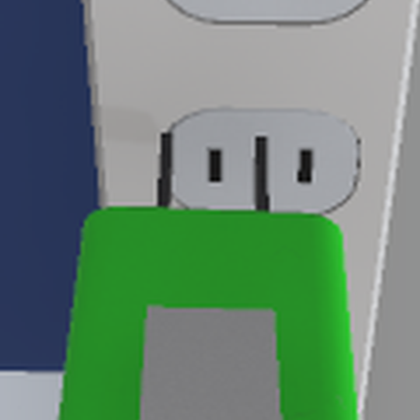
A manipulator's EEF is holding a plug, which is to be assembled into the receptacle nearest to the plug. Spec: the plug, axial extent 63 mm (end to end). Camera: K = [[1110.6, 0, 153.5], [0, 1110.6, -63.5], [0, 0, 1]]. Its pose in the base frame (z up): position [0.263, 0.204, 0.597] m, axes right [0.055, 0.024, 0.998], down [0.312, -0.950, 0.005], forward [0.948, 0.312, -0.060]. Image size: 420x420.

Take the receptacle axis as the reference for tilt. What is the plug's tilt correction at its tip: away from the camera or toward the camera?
The tip needs 4° away from the camera.
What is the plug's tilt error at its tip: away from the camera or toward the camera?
The tip is off by 4° toward the camera.
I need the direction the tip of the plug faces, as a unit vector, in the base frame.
[0.54, 0.84, 0.01]
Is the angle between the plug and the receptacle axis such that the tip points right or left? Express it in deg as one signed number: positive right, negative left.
1
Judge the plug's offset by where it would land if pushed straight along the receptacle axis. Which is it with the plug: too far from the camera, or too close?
Too close to the camera, 6 mm.
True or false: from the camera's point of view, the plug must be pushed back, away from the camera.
True
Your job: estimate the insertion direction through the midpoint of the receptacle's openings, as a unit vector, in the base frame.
[0.59, 0.80, 0.00]
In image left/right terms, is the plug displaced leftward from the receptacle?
Yes
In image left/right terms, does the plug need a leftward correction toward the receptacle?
No
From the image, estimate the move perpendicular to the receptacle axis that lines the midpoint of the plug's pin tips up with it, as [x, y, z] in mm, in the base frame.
[4.3, -3.2, 6.5]
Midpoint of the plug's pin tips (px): (213, 148)
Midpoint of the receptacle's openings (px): (260, 165)
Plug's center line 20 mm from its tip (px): (211, 274)
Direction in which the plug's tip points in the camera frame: [0.06, -0.63, 0.78]
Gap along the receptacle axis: 2 mm
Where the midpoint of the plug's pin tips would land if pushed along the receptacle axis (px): (214, 137)
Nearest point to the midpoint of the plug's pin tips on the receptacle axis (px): (260, 176)
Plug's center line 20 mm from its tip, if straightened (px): (212, 268)
